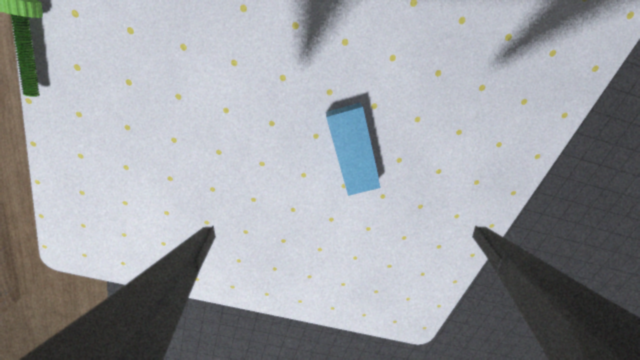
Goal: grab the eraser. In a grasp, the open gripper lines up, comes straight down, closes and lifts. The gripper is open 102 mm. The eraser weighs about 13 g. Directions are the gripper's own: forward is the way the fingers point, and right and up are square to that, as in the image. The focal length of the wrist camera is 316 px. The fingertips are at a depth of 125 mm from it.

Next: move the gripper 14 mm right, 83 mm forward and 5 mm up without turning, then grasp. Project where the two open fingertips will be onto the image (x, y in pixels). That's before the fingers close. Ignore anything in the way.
[274, 146] and [438, 146]

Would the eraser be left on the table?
Yes
